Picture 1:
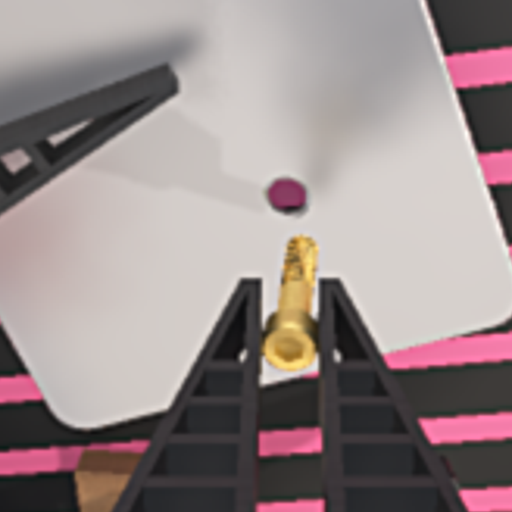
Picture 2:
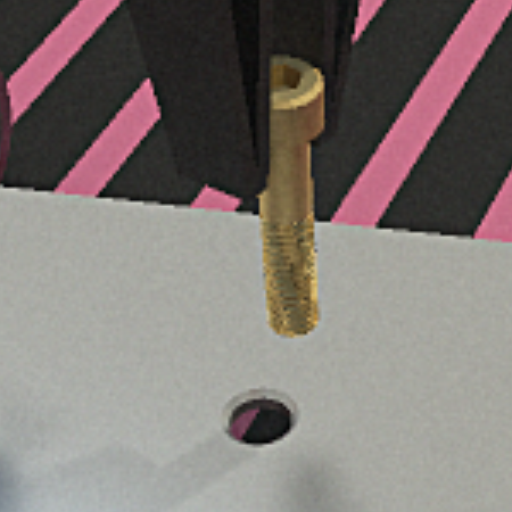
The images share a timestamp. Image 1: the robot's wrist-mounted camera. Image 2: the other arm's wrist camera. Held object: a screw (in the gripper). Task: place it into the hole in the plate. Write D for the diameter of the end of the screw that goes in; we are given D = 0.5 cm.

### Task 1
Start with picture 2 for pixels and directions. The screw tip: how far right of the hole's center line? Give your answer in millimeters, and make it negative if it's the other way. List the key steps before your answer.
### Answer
Tip at (293, 321), hole at (259, 416)
Gap along the axis ≈ 11.2 mm
Pushed straight in, it lands at (301, 402)
Its miss has a component of 43.2 px right
Scale that way ≈ 10.02 px/mm
Offset = 43.2 / 10.02 = 4.3 mm
Answer: 4.3

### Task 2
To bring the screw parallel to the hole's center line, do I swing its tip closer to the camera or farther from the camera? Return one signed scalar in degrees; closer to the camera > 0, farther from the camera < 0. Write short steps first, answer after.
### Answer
Tip at (293, 321)
20 mm back along its center line: (282, 151)
If it were straight, that would be at (276, 157)
The difference has a component of 4.6 px farther from the camera
At about 7.1 px/mm, that's 4.6 / 7.1 = 0.6 mm
Its tail end leans asin(0.6 / 20) = 2° that way, so its tip points closer to the camera
Answer: -2

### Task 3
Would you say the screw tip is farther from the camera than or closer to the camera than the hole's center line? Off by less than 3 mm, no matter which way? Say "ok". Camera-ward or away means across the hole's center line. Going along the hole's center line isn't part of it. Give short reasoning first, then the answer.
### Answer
Picture 2: tip at (293, 321), hole at (259, 416)
Picture 1: tip at (302, 248), hole at (286, 199)
Let g be the gap along the axis, d the offset away from picture 2's camera, and s the offset to the right in picture 2
s ≈ 4.3 mm
In picture 2 it looks 8.6 mm out along the axis: 0.69 g + 0.72 d - 0.01 s = 8.6
In picture 1 it looks 6.6 mm out along the axis: 0.46 g - 0.71 d + 0.53 s = 6.6
Solving: g = 11.3 mm, d = 1.2 mm
Answer: ok

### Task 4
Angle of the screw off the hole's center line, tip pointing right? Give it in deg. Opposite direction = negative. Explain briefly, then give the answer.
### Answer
Tip at (293, 321)
20 mm back along its center line: (282, 151)
If it were straight, that would be at (276, 157)
The difference has a component of 6.6 px right
At about 11.36 px/mm, that's 6.6 / 11.36 = 0.6 mm
Its tail end leans asin(0.6 / 20) = 2° that way, so its tip points left
Answer: -2
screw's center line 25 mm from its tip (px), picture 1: (290, 338)
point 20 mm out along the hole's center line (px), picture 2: (240, 266)
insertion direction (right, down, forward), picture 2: [0.03, 0.69, 0.72]
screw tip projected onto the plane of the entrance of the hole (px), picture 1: (309, 214)
